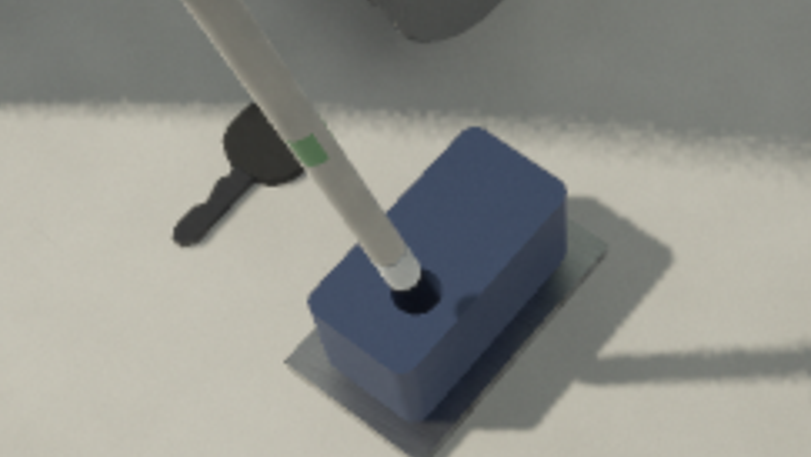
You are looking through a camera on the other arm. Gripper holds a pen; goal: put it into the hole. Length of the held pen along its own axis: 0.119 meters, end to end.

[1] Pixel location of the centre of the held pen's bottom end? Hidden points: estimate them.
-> (405, 275)
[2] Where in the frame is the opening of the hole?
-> (416, 291)
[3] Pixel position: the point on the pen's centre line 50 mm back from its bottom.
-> (318, 151)
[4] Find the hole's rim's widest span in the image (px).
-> 52 px
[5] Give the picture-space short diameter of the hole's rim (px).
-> 46 px
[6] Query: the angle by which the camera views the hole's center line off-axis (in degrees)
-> 27 degrees
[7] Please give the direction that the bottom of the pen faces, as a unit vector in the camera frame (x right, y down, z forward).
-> [0.25, 0.42, 0.87]
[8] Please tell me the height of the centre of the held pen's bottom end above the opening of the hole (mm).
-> 17 mm
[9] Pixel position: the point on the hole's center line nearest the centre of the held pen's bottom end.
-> (409, 255)
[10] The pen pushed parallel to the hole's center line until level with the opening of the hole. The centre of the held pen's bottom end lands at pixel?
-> (412, 310)
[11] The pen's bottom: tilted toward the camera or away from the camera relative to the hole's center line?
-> toward
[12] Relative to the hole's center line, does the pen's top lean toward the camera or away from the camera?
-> away
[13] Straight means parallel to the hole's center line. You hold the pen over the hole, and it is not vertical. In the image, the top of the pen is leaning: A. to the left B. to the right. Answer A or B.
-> A
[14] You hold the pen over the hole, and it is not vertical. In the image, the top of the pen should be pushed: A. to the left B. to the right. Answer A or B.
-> B
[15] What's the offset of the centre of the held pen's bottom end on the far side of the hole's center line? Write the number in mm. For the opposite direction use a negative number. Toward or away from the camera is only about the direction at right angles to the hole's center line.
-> -5
